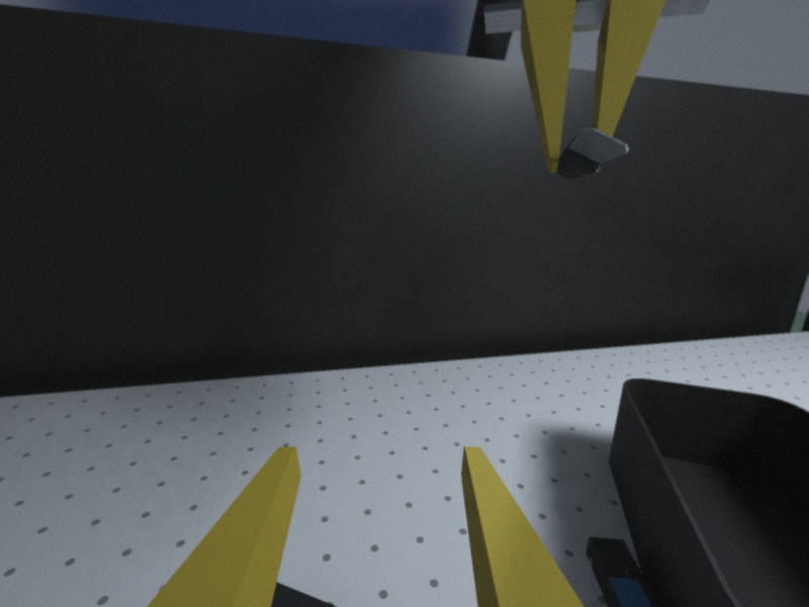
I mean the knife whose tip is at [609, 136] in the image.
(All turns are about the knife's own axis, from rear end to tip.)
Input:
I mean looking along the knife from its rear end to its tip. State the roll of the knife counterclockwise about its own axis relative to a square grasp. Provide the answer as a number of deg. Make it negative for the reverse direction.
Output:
26
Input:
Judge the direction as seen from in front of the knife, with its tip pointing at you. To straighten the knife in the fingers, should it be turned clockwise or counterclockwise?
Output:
Counterclockwise
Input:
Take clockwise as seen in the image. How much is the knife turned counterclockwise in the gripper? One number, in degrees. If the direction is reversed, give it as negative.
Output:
-26
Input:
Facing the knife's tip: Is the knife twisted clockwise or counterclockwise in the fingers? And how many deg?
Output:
Clockwise, 26°
